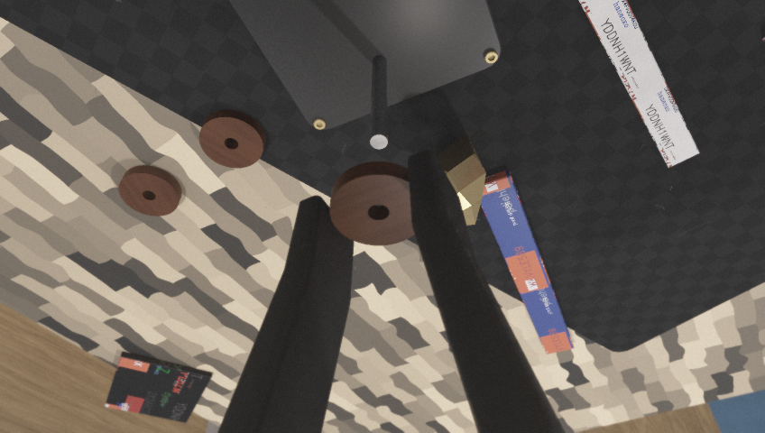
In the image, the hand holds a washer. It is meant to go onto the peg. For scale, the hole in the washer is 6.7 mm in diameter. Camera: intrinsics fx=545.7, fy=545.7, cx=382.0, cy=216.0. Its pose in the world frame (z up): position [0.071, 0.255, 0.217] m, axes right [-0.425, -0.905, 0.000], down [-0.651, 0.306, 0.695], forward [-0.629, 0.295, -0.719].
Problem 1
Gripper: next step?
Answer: It's lined up and straight, so push it straight on.
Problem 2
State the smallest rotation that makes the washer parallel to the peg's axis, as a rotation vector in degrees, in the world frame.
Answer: [0, 0, 0]
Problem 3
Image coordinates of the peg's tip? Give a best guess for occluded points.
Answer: [378, 142]
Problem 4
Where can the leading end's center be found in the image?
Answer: [378, 198]
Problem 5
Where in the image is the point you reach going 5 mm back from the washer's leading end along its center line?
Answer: [378, 209]
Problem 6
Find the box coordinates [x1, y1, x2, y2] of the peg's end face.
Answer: [370, 134, 387, 149]
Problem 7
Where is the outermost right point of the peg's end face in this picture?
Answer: [387, 142]
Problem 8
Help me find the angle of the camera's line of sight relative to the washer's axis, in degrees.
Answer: 42°
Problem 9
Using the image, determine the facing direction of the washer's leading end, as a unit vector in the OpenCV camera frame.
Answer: [0.00, -0.70, 0.72]
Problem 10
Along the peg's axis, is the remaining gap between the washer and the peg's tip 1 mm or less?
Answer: no
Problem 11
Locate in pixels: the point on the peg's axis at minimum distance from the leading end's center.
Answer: [378, 198]
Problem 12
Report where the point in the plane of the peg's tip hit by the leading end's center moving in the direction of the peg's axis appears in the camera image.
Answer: [379, 142]
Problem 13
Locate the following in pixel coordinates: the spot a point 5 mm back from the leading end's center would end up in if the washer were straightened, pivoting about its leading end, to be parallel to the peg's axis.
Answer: [378, 209]
